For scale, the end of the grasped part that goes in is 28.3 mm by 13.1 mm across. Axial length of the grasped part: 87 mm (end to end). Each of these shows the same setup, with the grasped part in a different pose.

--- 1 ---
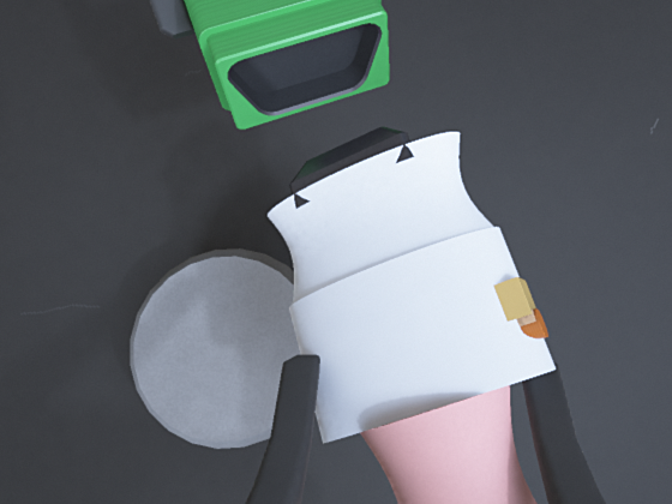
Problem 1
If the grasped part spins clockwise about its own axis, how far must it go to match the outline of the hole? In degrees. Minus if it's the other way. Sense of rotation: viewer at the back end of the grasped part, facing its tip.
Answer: 24.9
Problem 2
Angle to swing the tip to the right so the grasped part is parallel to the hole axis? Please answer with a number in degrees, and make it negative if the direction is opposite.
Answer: -7.0
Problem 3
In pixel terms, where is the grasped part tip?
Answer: (351, 149)
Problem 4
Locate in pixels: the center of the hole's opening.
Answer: (310, 74)
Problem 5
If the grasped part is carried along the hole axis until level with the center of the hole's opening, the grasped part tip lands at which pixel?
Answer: (334, 114)

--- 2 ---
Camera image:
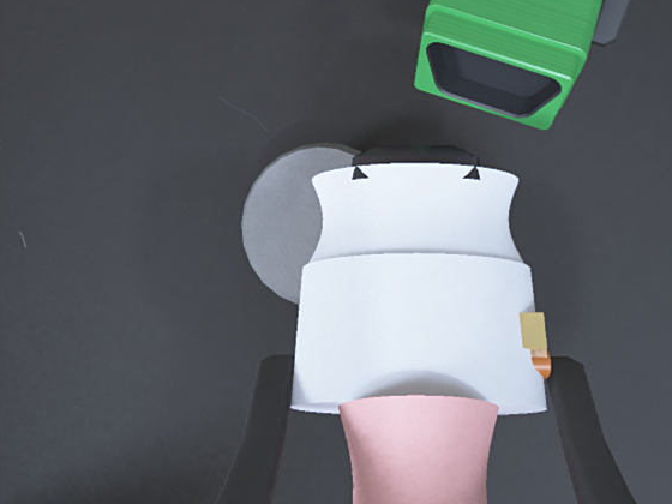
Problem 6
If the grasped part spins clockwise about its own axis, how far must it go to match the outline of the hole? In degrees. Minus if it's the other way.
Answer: 4.1
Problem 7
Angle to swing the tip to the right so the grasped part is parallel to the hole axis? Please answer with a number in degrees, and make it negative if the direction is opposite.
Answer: 19.4
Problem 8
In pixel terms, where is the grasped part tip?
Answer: (414, 155)
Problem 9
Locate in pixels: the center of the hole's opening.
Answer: (487, 84)
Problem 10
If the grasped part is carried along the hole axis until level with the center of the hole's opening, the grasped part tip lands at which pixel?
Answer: (443, 83)

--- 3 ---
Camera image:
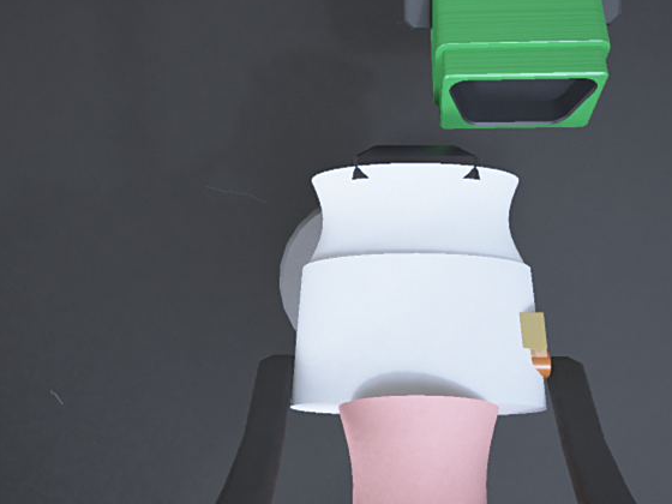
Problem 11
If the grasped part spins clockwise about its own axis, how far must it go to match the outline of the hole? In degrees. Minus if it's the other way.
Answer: -1.5
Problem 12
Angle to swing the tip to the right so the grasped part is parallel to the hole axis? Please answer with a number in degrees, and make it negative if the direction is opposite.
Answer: 0.0
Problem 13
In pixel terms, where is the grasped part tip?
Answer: (414, 155)
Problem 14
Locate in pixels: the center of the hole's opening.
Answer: (519, 103)
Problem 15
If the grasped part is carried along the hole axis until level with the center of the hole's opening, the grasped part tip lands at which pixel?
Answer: (414, 117)

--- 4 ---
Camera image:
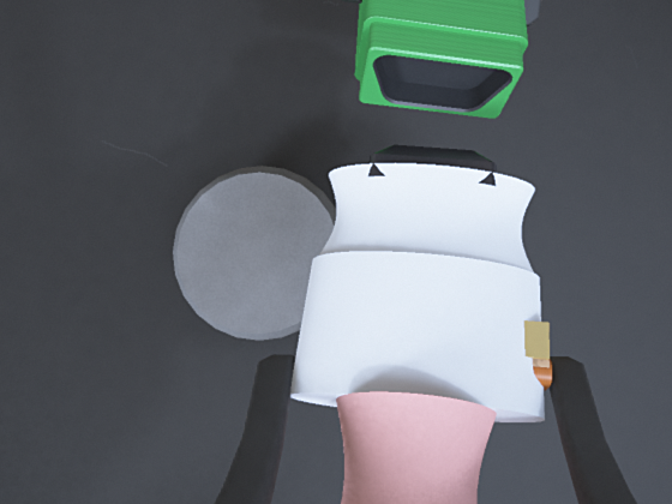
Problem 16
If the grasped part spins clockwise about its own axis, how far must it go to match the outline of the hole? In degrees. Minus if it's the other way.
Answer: 9.5
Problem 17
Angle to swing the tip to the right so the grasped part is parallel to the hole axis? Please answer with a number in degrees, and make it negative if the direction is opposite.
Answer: -3.4
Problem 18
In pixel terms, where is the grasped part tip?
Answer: (432, 158)
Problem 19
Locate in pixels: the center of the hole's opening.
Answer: (438, 86)
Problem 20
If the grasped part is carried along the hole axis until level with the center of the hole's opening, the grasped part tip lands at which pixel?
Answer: (432, 99)

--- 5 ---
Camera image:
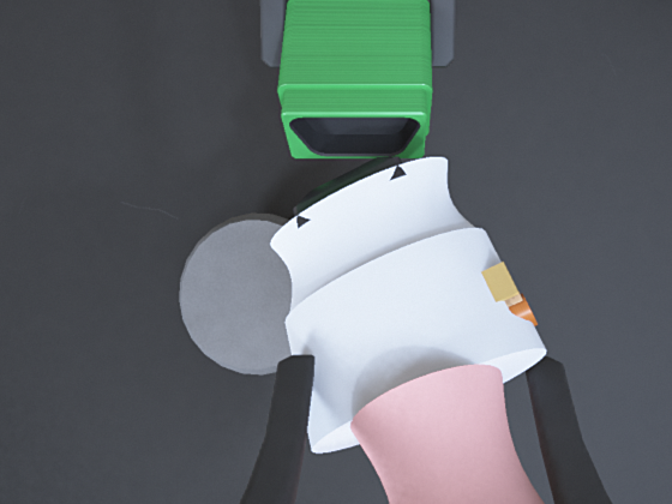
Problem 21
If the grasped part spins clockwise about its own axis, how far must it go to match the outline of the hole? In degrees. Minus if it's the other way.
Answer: 19.6
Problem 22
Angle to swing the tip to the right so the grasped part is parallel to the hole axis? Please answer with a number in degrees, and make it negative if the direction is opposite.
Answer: 16.5
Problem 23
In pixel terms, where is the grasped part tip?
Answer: (350, 184)
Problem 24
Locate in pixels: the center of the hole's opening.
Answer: (355, 137)
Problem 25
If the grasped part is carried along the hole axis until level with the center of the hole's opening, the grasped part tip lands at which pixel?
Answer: (352, 133)

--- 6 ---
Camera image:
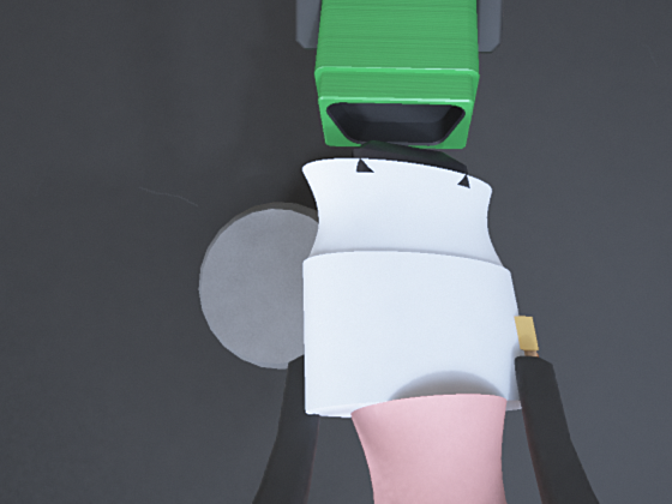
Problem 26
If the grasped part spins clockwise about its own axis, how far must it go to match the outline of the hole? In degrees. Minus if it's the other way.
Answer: -24.5
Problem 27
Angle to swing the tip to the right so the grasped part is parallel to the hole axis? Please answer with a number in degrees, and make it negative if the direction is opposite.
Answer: 7.1
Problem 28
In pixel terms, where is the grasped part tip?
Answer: (399, 156)
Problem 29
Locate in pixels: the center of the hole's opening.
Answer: (395, 125)
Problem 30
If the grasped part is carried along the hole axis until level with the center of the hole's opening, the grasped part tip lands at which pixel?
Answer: (400, 119)

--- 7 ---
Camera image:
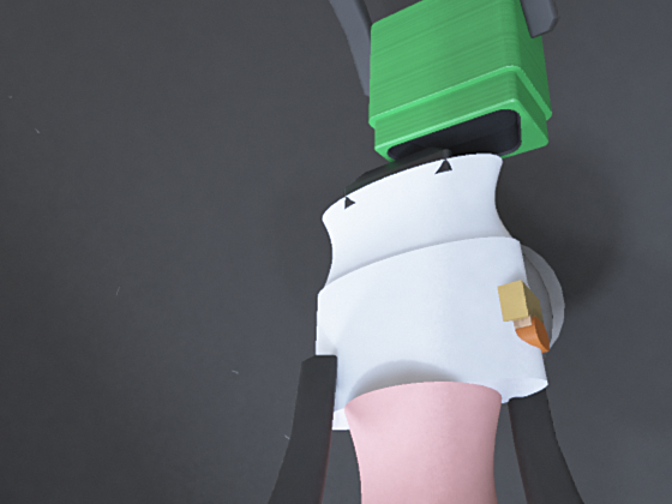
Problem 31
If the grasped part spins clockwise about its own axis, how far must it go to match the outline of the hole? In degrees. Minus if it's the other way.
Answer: -2.9
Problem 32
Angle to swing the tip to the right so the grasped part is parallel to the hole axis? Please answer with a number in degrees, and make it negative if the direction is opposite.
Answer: 3.1
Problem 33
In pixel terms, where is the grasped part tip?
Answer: (405, 169)
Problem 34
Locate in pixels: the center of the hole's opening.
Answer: (460, 147)
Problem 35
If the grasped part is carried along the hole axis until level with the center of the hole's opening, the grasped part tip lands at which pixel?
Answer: (405, 162)

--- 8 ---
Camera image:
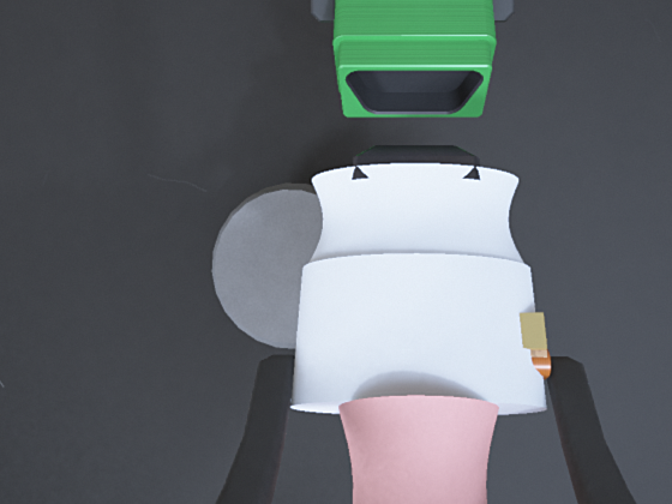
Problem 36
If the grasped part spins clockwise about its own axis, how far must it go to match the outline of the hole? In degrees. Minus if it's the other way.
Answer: 0.0
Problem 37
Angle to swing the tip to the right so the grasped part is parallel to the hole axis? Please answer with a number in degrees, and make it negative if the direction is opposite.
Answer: 0.0
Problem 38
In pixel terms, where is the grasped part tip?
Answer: (414, 155)
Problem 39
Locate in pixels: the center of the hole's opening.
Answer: (413, 93)
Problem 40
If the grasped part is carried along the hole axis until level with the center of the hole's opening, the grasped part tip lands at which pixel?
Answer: (413, 93)
